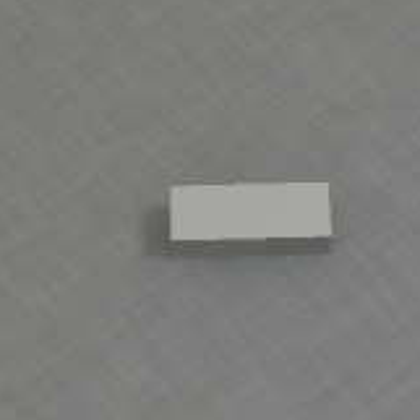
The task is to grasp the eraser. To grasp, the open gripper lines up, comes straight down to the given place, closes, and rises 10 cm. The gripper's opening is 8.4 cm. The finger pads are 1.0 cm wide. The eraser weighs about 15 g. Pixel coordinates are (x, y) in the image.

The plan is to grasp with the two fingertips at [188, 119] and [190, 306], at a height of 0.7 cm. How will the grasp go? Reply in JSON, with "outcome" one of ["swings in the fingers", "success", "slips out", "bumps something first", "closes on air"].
{"outcome": "success"}
